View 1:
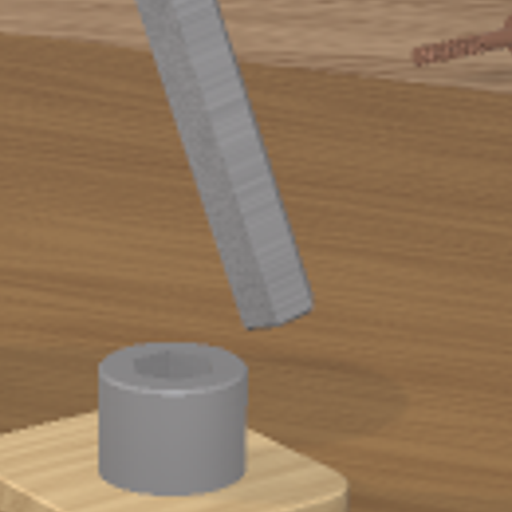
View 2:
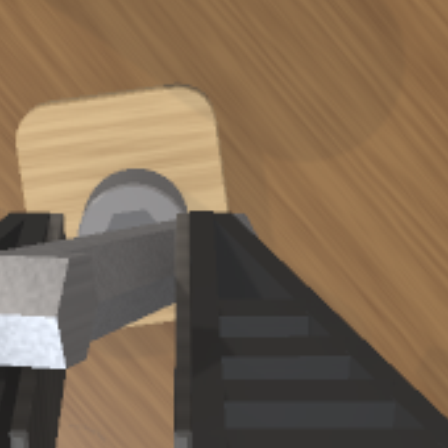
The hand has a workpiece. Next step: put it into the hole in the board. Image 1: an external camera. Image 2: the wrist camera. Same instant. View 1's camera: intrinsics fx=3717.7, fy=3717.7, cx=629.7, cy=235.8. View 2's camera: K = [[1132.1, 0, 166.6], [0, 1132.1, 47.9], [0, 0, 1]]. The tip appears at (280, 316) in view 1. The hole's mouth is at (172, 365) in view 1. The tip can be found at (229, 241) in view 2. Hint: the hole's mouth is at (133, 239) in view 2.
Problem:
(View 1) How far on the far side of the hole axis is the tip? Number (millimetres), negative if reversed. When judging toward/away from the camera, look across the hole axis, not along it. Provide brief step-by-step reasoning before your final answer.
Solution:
View 1: tip at (280, 316), hole at (172, 365)
View 2: tip at (229, 241), hole at (133, 239)
Let g be the gap along the axis, d the offset away from view 1's camera, and s the offset to the right in view 1
s ≈ 11.4 mm
In view 1 it looks 5.4 mm out along the axis: 0.94 g + 0.34 d - 0.01 s = 5.4
In view 2 it looks -1.3 mm out along the axis: 0.25 g - 0.9 d + 0.36 s = -1.3
Solving: g = 3.4 mm, d = 6.9 mm
=> 6.9
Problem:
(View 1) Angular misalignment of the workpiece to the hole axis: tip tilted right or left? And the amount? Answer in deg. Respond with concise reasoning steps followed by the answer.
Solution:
Tip at (280, 316)
30 mm back along its center line: (195, 57)
If it were straight, that would be at (284, 47)
The difference has a component of 89.2 px left
At about 9.53 px/mm, that's 89.2 / 9.53 = 9.4 mm
Its back end leans asin(9.4 / 30) = 18° that way, so its tip points right
=> Right, 18°
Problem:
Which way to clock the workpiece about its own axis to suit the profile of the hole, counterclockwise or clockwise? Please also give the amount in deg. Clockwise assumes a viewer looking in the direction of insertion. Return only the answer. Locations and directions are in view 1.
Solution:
Counterclockwise, 8°
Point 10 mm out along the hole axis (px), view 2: (131, 258)
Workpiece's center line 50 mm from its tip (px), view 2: (121, 275)
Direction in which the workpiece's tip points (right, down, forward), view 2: [0.26, 0.10, 0.96]
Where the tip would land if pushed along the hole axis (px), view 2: (228, 235)
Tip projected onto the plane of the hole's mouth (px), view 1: (279, 344)
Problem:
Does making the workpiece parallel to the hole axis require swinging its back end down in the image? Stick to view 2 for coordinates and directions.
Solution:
Yes
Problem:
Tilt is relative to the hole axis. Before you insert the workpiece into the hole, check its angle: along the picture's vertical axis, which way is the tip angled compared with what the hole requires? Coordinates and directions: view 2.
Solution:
Down
